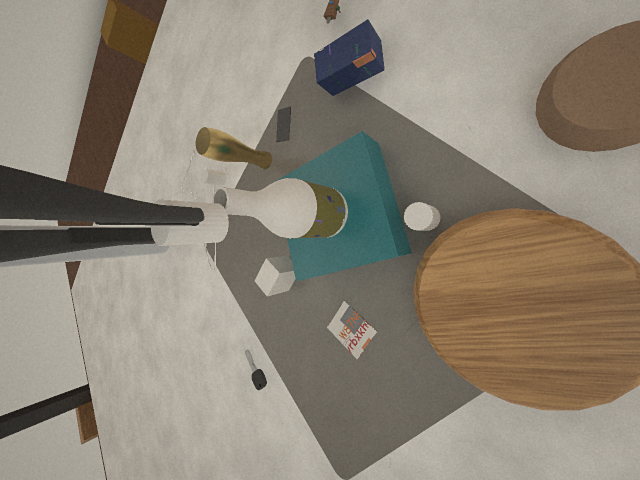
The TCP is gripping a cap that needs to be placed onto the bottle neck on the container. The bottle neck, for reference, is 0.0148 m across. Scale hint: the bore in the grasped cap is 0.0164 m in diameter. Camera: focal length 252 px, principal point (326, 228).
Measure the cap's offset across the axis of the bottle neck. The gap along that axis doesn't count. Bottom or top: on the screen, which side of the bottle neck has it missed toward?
bottom
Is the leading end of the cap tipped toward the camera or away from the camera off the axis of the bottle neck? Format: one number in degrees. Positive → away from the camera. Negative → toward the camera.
-1
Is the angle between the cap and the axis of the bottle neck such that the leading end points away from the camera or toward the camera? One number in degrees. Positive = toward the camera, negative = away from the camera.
1
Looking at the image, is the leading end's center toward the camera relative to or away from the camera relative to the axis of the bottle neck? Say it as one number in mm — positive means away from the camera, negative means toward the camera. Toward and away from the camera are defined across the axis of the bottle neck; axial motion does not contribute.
-2.5
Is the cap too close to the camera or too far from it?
Too close
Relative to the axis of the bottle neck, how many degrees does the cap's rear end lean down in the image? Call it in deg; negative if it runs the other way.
2
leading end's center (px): (217, 222)
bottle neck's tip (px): (220, 200)
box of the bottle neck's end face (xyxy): [212, 186, 228, 213]
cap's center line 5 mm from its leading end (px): (208, 222)
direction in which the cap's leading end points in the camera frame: [0.59, -0.01, 0.81]
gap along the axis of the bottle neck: 2.3 mm
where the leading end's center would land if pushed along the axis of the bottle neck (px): (221, 223)
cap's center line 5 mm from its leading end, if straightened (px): (208, 222)
